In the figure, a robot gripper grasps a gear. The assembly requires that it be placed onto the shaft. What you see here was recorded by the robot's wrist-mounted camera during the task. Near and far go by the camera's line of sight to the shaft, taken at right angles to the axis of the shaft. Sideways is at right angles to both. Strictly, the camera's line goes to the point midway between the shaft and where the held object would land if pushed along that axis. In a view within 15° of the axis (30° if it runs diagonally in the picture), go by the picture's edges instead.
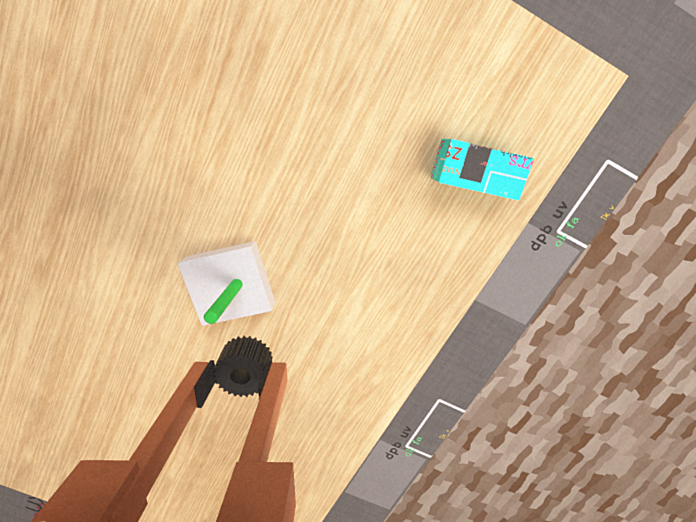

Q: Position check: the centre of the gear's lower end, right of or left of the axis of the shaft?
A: right

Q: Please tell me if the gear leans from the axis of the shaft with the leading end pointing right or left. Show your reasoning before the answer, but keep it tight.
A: Leading end at [247, 356]
10 mm back along its center line: [242, 371]
If it were straight, that would be at [241, 369]
The difference has a component of 1.7 px right
At about 2.29 px/mm, that's 1.7 / 2.29 = 0.7 mm
Its rear end leans asin(0.7 / 10) = 4° that way, so its leading end points left
Answer: left

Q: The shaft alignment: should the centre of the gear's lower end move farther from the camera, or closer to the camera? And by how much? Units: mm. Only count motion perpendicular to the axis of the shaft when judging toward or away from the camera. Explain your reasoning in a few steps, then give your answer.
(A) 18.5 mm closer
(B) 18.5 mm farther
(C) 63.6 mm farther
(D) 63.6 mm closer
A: Leading end at [247, 356], shaft at [209, 318]
Gap along the axis ≈ 39.0 mm
Pushed straight on, it lands at [266, 317]
Its miss has a component of 29.0 px closer to the camera
Scale that way ≈ 1.57 px/mm
Offset = 29.0 / 1.57 = 18.5 mm
Answer: B
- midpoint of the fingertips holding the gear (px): [242, 369]
